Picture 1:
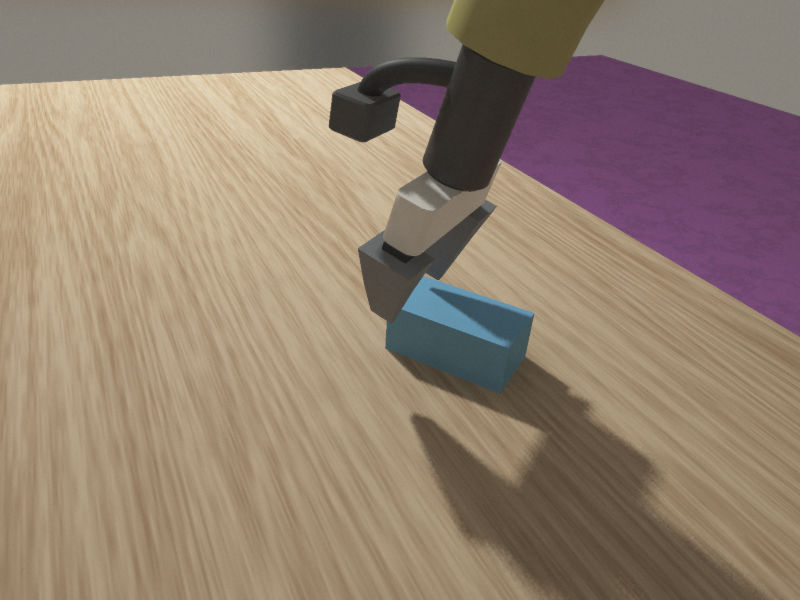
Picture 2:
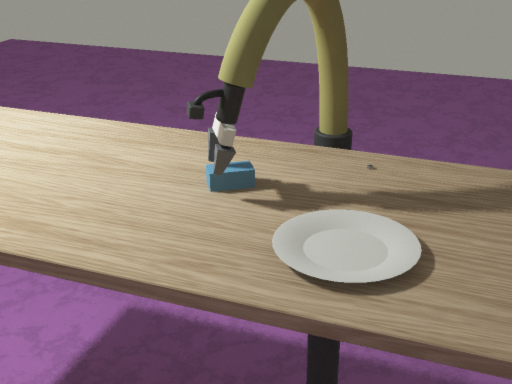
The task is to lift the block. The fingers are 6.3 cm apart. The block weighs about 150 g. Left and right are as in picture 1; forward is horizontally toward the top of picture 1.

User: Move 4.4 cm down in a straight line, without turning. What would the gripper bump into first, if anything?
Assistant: The block
